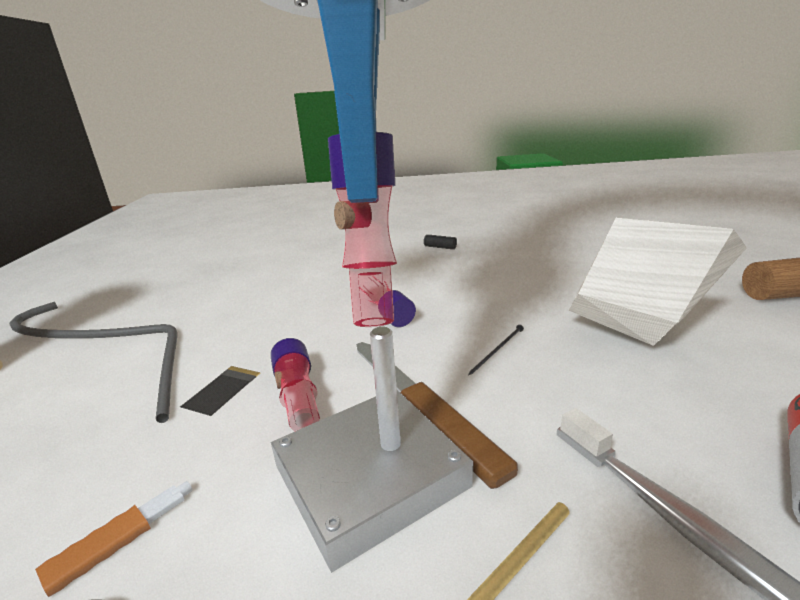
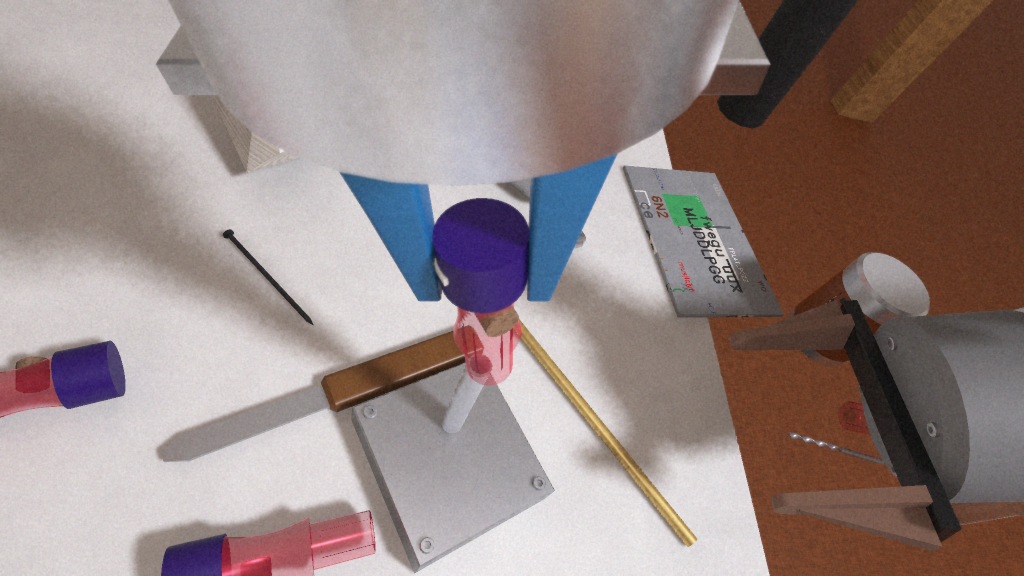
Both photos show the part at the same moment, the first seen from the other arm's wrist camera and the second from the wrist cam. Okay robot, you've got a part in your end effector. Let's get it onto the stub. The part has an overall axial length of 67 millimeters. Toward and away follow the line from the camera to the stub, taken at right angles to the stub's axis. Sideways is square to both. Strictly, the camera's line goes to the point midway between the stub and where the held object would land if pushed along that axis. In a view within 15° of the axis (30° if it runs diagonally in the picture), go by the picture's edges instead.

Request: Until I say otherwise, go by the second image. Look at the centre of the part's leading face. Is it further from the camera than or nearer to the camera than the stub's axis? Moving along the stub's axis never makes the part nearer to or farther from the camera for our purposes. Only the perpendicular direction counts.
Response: Nearer
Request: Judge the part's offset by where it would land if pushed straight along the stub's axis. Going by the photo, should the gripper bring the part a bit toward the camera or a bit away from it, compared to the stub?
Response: A bit away from the camera, 1.4 mm.
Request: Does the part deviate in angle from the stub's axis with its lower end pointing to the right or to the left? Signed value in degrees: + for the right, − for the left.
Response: 14
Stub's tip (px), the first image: (380, 331)
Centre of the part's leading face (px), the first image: (373, 322)
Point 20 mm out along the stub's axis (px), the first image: (376, 284)
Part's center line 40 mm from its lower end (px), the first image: (366, 215)
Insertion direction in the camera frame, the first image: [0.06, 0.90, 0.44]
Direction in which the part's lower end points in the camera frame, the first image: [0.06, 0.98, 0.20]
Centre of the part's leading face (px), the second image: (489, 364)
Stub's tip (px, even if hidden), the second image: (480, 364)
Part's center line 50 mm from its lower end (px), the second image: (483, 275)
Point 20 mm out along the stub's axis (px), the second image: (493, 336)
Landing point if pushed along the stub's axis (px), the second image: (486, 371)
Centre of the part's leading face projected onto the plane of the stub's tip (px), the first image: (374, 334)
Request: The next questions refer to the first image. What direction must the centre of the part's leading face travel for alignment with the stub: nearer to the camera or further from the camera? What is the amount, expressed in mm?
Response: Further, 2.0 mm
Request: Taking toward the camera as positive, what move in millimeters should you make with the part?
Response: -2.0 mm
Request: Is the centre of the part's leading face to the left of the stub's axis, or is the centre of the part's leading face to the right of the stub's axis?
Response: Left
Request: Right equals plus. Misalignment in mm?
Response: -2.4 mm
